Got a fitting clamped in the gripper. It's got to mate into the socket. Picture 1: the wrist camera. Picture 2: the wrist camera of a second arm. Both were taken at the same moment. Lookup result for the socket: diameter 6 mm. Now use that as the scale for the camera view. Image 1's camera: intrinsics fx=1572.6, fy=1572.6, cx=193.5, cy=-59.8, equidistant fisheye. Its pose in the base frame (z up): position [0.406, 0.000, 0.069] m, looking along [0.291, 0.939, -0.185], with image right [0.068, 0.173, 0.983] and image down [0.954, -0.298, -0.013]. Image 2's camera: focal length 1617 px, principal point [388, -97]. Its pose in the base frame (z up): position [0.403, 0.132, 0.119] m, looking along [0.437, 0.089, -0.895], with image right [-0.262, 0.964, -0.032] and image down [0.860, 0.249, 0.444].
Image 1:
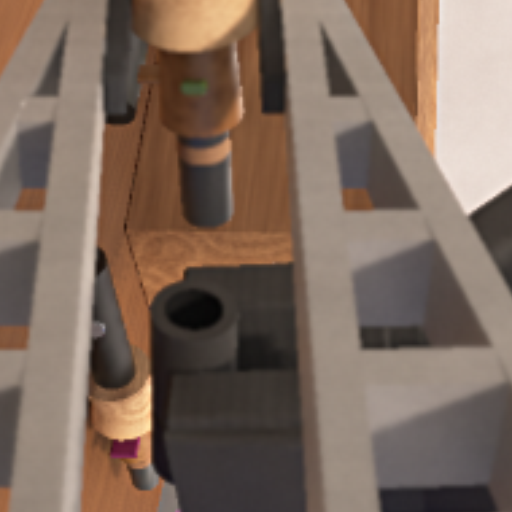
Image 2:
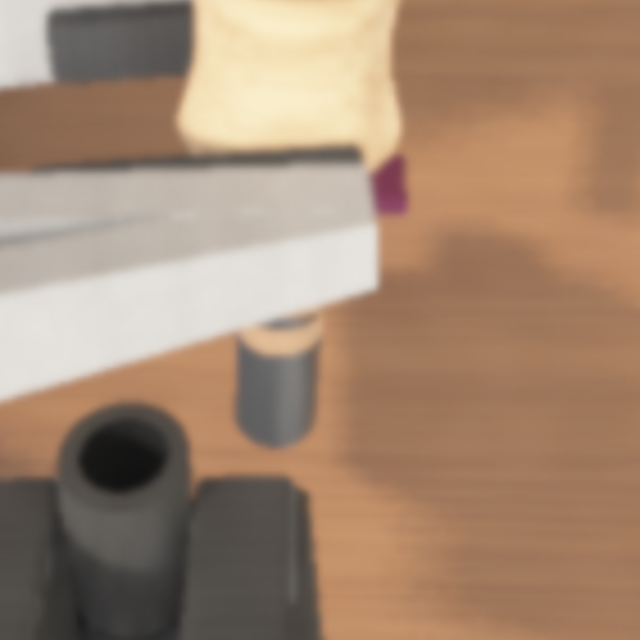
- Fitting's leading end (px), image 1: [207, 213]
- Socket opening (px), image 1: [194, 309]
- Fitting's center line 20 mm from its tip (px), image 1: [196, 49]
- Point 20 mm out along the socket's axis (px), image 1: [197, 155]
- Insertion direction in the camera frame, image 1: [-0.02, 0.85, 0.52]
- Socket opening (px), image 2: [123, 455]
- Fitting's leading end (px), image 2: [275, 418]
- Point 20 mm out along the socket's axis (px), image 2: [101, 236]
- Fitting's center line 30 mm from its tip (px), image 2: [294, 29]
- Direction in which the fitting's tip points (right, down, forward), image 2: [-0.07, 0.87, 0.48]
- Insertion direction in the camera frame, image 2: [-0.02, 0.83, 0.55]
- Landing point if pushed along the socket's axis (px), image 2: [276, 459]
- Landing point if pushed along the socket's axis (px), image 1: [206, 242]
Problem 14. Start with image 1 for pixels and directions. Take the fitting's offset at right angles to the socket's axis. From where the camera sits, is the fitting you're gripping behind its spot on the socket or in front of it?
Behind
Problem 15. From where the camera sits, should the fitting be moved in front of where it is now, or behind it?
in front
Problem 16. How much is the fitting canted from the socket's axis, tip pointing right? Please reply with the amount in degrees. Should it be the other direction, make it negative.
4.2
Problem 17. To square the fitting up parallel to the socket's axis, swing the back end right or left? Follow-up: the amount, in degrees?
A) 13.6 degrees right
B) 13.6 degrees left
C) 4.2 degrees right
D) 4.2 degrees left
C
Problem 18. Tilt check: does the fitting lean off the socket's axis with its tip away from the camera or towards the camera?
Towards
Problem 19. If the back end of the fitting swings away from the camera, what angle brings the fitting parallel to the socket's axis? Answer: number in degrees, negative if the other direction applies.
-3.0
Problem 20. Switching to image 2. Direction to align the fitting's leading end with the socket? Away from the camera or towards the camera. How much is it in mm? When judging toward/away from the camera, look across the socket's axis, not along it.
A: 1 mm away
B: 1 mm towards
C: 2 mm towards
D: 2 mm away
D
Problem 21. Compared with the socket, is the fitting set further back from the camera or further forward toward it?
Further forward
